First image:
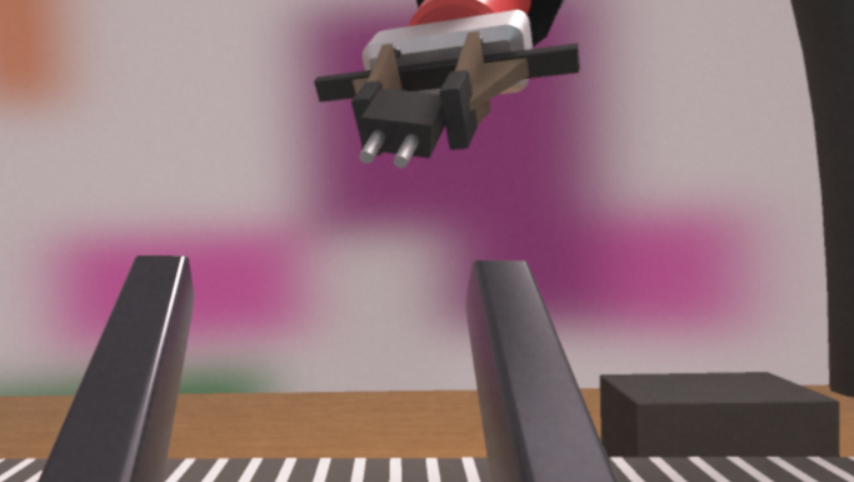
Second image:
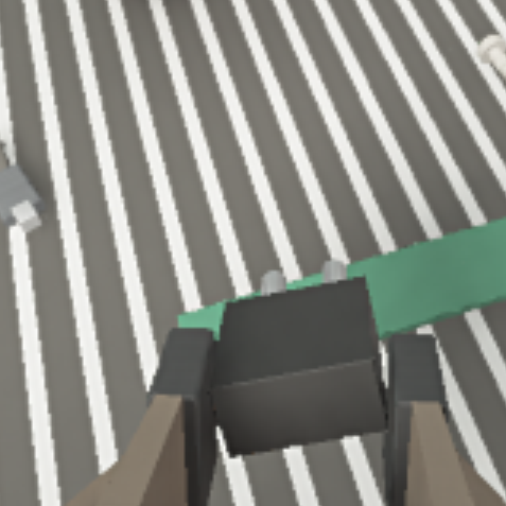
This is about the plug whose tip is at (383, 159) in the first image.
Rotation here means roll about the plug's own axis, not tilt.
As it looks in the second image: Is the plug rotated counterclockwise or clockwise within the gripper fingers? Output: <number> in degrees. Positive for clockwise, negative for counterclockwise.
-13.2
